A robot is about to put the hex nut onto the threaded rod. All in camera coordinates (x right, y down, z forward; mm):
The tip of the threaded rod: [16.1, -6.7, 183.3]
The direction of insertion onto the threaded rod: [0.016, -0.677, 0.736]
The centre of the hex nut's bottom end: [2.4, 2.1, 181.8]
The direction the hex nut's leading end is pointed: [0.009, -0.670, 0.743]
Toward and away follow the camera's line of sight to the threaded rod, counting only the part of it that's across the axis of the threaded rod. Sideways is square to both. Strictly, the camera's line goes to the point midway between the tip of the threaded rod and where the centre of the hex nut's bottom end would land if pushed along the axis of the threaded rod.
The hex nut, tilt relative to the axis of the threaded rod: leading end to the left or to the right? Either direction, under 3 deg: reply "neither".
neither

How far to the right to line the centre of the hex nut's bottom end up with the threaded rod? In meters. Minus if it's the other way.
0.014

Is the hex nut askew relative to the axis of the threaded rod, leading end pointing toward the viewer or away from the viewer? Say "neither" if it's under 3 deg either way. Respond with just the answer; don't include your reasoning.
neither

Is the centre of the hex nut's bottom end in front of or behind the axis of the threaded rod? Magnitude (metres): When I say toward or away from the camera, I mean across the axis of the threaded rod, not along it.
0.005 m behind
